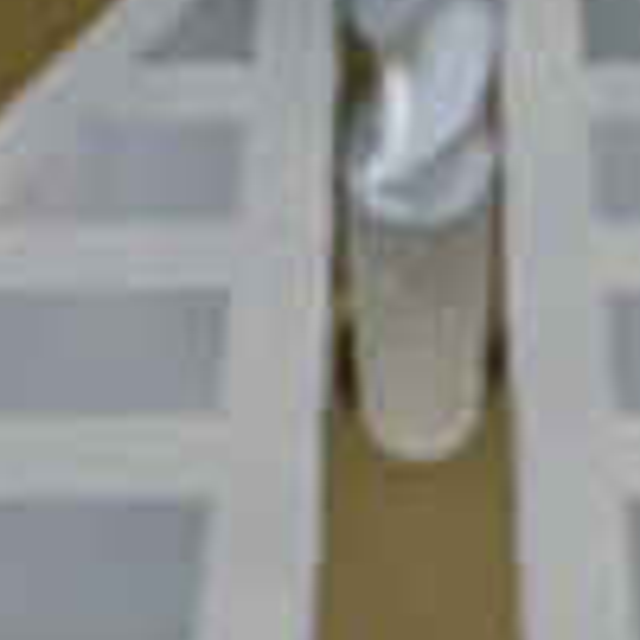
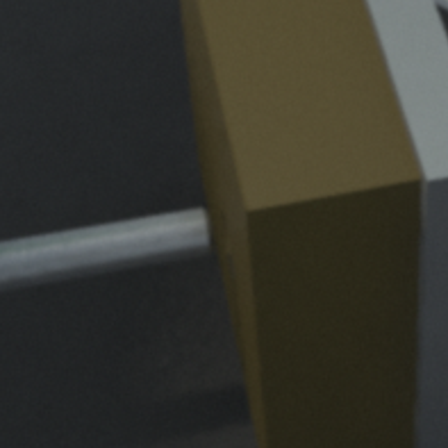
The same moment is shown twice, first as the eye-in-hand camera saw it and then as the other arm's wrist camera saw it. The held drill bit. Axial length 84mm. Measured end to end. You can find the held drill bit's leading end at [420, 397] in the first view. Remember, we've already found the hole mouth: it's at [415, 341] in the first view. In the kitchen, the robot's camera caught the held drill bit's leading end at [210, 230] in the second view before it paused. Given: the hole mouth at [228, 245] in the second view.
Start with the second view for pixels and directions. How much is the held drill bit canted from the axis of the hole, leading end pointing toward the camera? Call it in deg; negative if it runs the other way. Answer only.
-1
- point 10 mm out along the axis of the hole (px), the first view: [415, 278]

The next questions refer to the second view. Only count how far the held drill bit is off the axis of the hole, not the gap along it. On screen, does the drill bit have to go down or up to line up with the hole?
Down

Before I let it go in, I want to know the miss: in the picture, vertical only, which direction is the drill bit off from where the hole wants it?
Up
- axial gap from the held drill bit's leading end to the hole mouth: 2.4 mm
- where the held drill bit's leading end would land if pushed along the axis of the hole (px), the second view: [226, 227]

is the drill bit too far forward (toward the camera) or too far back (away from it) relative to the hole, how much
too far forward, 2.9 mm
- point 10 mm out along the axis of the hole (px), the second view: [162, 257]
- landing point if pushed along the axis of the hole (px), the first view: [420, 411]

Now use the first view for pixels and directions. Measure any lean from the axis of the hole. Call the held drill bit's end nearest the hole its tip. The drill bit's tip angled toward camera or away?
away

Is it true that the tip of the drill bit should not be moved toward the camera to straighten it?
No
